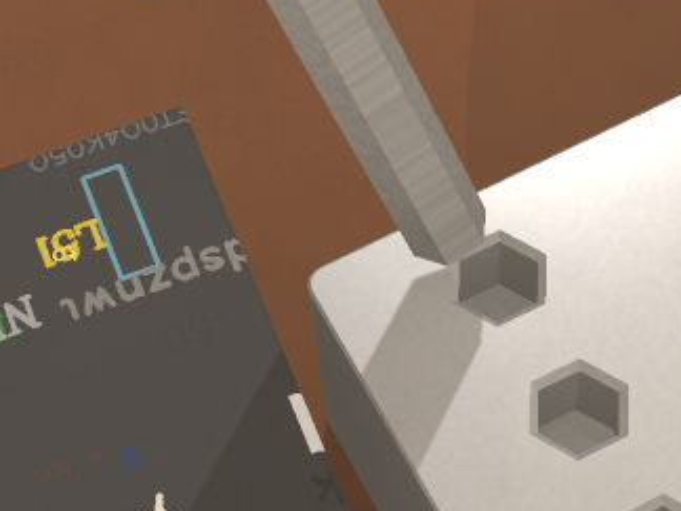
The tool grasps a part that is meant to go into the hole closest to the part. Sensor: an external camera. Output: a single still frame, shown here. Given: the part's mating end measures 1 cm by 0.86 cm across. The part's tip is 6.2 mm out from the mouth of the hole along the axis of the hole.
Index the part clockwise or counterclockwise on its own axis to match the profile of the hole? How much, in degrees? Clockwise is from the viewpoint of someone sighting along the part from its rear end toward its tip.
clockwise, 1°
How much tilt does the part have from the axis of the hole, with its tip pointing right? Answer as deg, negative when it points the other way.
18
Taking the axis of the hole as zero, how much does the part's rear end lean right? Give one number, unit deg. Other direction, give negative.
-18
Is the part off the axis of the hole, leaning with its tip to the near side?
yes
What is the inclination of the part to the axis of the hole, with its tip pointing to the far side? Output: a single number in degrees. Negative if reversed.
-10
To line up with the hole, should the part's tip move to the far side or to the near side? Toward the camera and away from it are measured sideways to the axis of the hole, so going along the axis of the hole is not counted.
near side
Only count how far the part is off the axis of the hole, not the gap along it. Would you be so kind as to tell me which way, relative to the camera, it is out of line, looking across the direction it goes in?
Away from the camera
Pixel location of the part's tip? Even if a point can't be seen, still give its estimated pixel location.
(451, 235)
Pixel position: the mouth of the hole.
(498, 277)
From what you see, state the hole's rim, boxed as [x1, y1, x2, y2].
[458, 240, 538, 316]
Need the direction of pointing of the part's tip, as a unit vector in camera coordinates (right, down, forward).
[0.35, 0.51, 0.78]
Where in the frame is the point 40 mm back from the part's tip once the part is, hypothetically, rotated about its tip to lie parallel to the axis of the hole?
(446, 44)
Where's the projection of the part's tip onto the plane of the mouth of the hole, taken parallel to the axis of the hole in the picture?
(452, 260)
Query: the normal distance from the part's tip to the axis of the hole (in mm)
6.0 mm
